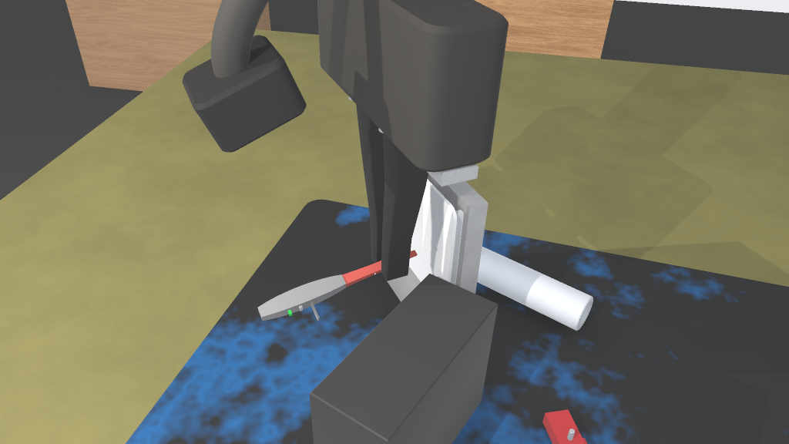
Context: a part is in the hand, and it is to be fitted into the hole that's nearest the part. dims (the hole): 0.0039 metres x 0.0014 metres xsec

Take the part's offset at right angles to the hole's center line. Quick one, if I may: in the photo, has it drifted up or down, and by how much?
Up, 1 mm
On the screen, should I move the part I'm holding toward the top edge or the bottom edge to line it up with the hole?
bottom
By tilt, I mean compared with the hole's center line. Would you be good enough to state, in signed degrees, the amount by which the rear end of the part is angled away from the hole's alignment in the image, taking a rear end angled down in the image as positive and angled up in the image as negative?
+6.2°
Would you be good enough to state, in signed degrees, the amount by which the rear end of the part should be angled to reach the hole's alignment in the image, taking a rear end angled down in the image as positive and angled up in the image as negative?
-6.2°
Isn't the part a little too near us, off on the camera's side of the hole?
No
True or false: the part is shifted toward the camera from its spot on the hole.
False
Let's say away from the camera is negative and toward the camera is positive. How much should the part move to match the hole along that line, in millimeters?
+3 mm
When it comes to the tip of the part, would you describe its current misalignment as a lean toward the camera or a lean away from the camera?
Toward
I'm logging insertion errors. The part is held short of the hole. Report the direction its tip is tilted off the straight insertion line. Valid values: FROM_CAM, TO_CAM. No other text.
TO_CAM
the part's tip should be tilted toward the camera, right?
no
